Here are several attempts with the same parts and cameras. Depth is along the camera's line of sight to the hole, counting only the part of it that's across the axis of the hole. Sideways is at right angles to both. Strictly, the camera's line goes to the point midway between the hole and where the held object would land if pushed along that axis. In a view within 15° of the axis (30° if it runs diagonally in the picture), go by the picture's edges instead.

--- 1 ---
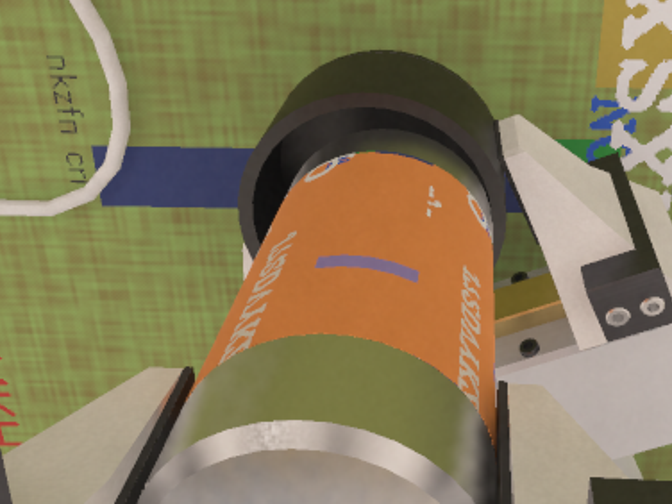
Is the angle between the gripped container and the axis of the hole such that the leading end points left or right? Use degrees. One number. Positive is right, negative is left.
0

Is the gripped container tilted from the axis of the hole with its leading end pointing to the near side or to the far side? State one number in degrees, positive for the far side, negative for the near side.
0

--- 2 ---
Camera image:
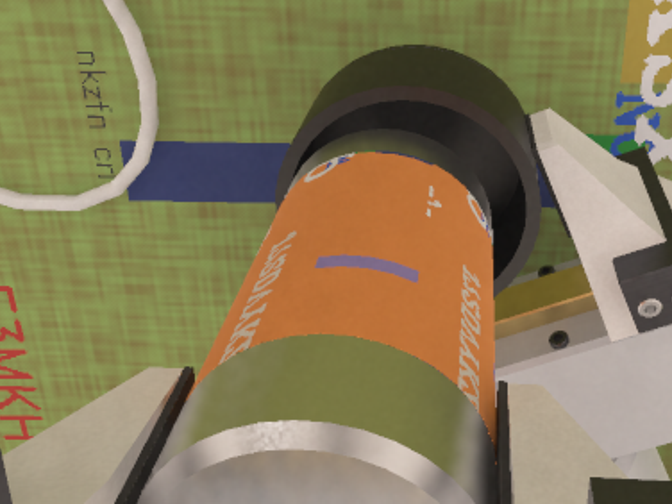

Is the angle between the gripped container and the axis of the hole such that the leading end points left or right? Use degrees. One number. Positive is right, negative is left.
0

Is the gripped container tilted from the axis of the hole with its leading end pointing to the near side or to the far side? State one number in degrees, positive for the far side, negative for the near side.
0

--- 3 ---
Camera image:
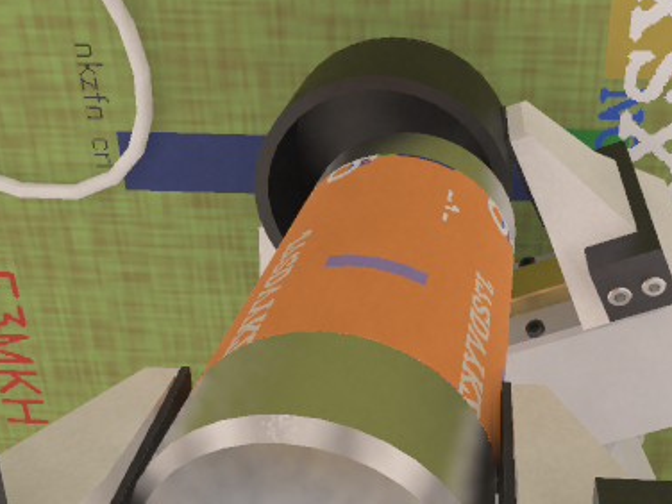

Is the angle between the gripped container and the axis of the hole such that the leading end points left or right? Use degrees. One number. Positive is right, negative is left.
3

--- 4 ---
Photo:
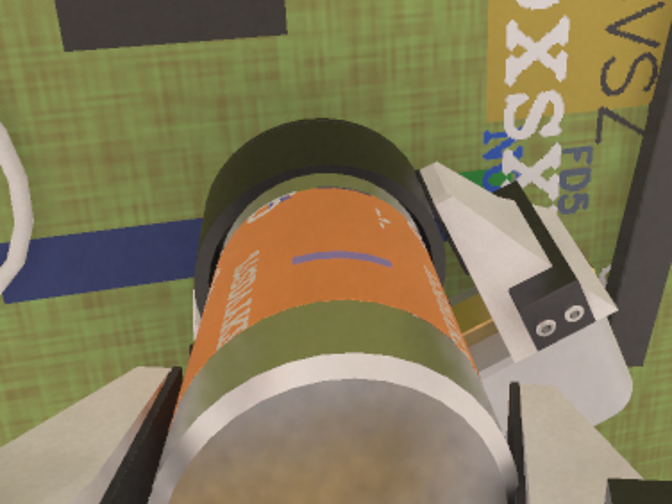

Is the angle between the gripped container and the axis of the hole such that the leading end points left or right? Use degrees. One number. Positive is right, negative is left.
1

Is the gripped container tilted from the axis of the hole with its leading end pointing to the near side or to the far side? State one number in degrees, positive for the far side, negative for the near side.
11

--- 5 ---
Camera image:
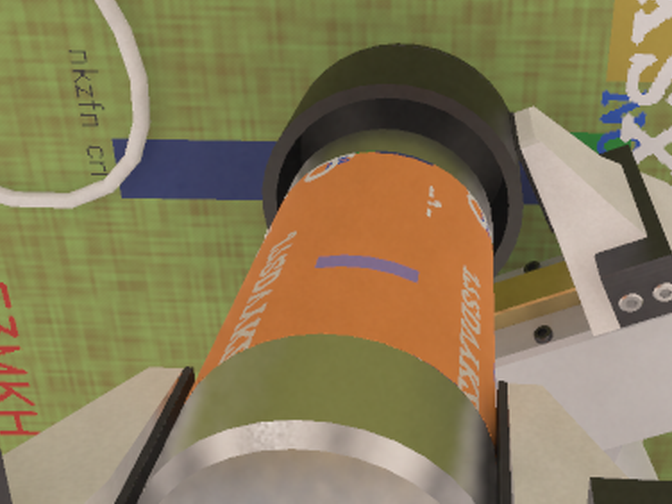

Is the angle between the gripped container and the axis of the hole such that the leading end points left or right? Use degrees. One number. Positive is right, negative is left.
0

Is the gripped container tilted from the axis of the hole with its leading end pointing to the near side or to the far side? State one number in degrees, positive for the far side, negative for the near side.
0

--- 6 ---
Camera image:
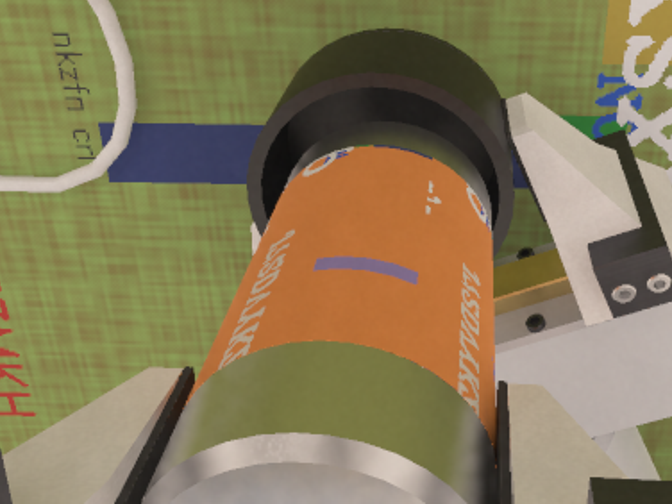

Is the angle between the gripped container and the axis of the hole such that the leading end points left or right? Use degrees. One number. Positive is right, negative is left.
0

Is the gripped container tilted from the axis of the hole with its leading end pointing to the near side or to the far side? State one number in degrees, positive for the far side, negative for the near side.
0

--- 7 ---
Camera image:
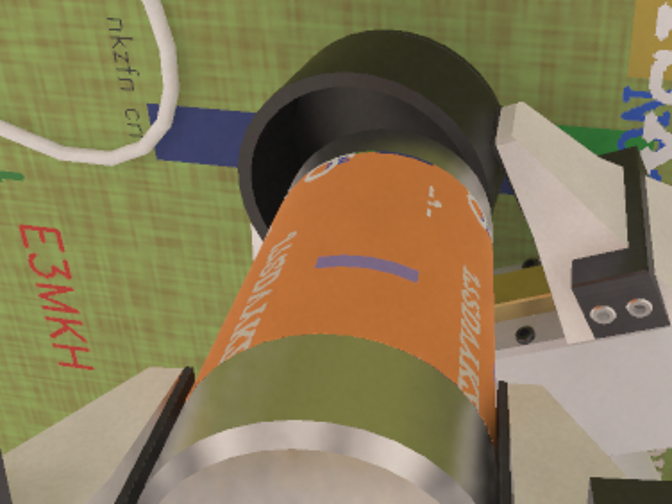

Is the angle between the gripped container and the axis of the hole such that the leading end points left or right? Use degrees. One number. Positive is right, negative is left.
-8

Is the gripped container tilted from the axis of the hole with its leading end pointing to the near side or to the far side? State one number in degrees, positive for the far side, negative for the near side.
7

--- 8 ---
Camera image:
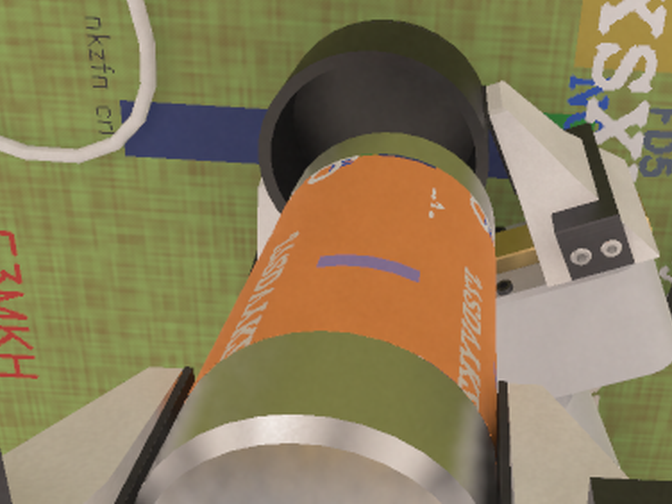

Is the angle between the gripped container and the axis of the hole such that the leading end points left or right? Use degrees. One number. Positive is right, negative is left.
0

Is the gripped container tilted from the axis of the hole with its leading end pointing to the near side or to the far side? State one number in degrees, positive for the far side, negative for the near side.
0
